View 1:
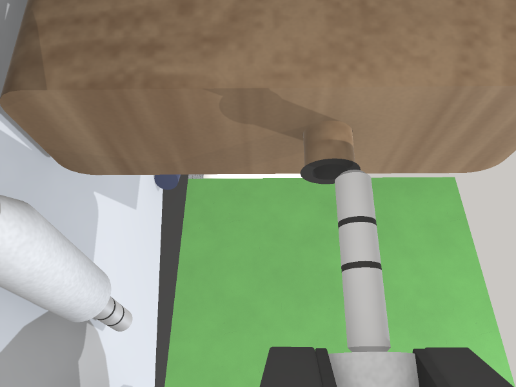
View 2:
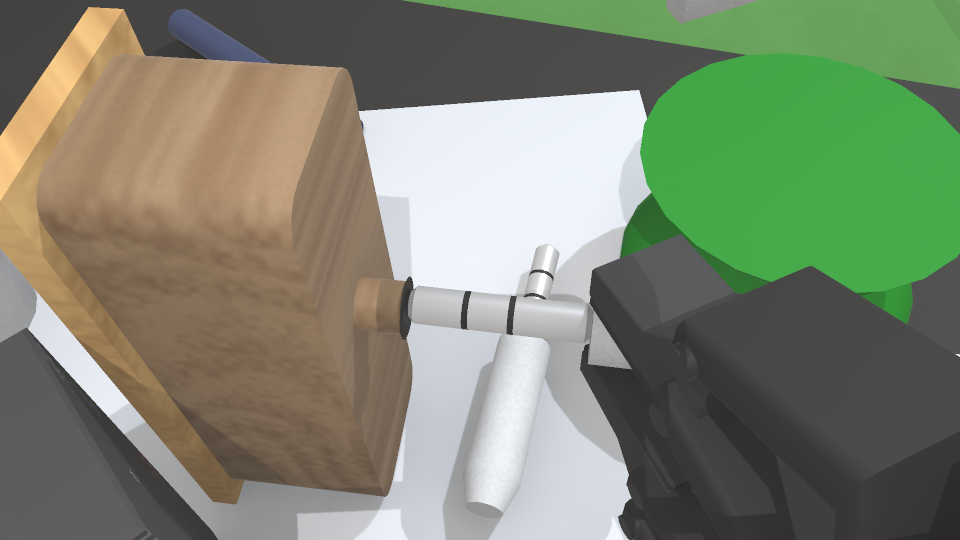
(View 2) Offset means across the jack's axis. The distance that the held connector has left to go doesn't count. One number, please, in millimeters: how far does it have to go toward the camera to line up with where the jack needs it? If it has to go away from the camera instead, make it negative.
-4 mm
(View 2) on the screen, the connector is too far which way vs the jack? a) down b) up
b
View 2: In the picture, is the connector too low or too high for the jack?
It's too high in the picture.
